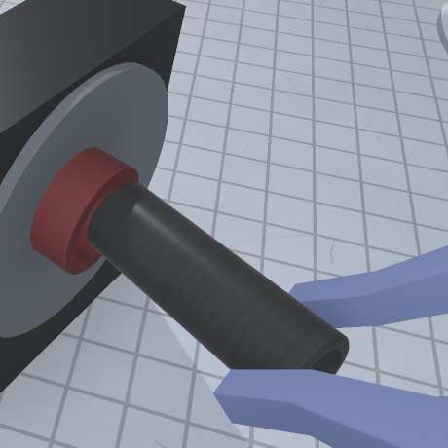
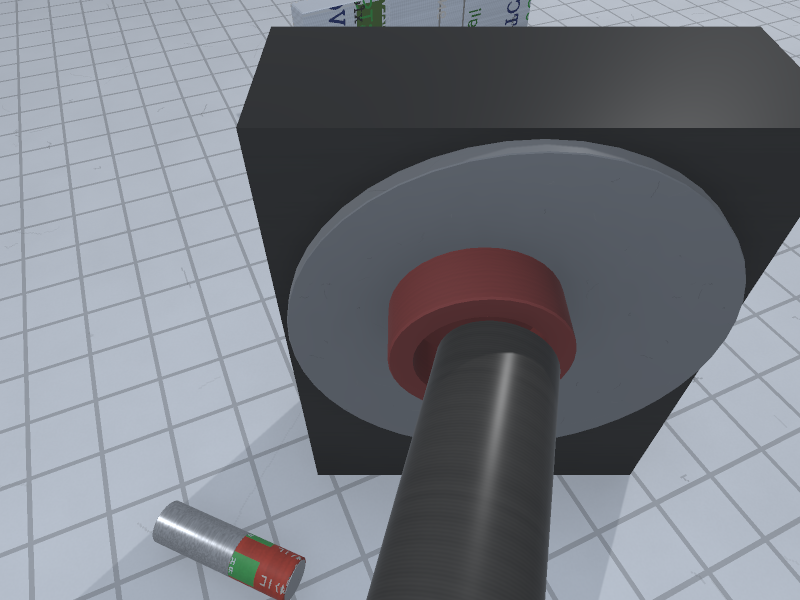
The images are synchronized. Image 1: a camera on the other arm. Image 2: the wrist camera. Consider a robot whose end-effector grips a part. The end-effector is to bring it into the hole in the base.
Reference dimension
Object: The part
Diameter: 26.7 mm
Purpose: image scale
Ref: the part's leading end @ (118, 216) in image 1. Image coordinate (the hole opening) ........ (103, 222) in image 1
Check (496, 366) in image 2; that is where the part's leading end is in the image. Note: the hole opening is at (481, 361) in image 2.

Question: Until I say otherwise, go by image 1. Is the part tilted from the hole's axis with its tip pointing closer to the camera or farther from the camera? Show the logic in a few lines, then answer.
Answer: If it were straight, the part would be seen about 71° from end-on
It's seen about 57° from end-on
Its back end leans 71 - 57 = 14° closer to the camera, so its tip points farther from the camera
Answer: farther
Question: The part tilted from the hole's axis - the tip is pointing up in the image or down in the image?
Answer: up
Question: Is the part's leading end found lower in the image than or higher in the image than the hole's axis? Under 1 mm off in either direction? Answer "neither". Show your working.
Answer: Tip at (118, 216), hole at (103, 222)
Gap along the axis ≈ 3.7 mm
Pushed straight in, it lands at (109, 211)
Its miss has a component of 12.3 px up in the image
Scale that way ≈ 2.94 px/mm
Offset = 12.3 / 2.94 = 4.2 mm
Answer: higher
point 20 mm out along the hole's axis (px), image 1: (153, 252)
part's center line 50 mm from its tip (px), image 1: (233, 310)
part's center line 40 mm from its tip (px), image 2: (466, 540)
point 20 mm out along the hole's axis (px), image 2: (490, 441)
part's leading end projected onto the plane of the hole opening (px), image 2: (494, 352)
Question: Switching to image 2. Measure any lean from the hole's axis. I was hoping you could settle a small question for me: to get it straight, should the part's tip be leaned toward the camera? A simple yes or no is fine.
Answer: Yes
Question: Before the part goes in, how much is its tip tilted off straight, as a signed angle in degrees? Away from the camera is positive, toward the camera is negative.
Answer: +8°
